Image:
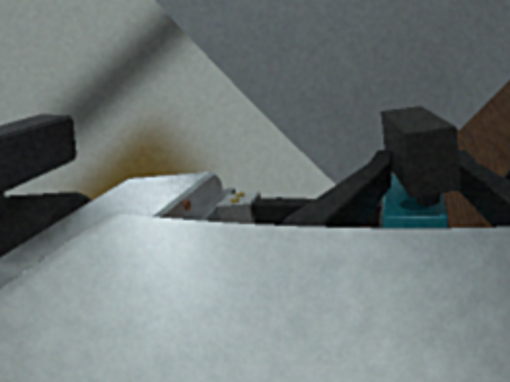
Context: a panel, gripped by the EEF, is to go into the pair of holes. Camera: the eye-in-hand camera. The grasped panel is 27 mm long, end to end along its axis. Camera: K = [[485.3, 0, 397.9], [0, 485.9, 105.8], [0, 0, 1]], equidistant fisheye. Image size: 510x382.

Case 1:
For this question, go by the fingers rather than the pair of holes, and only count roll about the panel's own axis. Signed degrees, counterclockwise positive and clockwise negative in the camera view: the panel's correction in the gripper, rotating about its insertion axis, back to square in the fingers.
-12.4°
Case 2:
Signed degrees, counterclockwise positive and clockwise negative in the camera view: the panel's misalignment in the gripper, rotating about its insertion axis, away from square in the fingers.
12.4°
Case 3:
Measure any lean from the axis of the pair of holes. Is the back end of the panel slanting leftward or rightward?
It slants leftward.
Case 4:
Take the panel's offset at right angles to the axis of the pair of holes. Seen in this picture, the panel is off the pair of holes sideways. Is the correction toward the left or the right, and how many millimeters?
Toward the left, 2 mm
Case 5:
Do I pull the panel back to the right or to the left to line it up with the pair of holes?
left
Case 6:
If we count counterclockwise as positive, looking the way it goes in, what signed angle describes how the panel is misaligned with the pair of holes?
12.4°
